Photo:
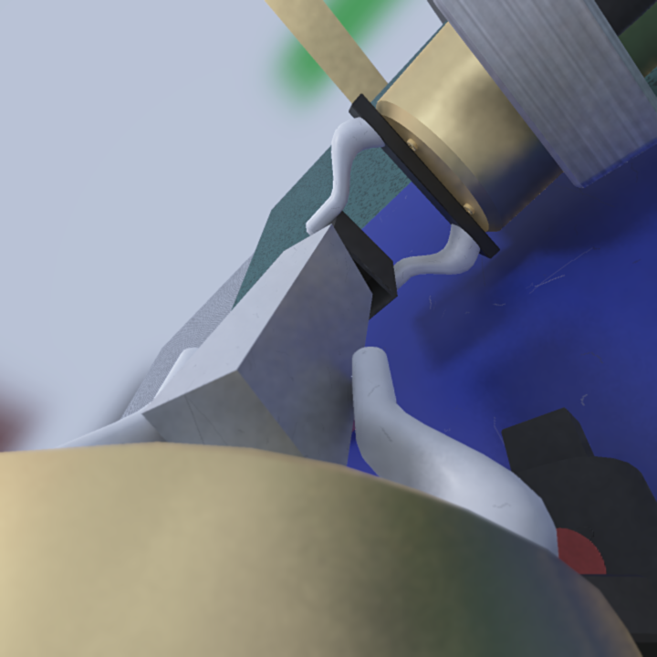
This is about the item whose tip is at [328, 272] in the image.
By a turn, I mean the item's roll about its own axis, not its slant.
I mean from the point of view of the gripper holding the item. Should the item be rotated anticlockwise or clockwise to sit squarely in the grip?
Clockwise
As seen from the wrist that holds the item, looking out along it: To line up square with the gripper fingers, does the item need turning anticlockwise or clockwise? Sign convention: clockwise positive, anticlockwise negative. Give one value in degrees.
30.4
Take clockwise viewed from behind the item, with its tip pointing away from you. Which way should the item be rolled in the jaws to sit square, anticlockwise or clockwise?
Clockwise
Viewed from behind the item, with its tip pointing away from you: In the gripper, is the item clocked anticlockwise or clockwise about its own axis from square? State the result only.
Anticlockwise
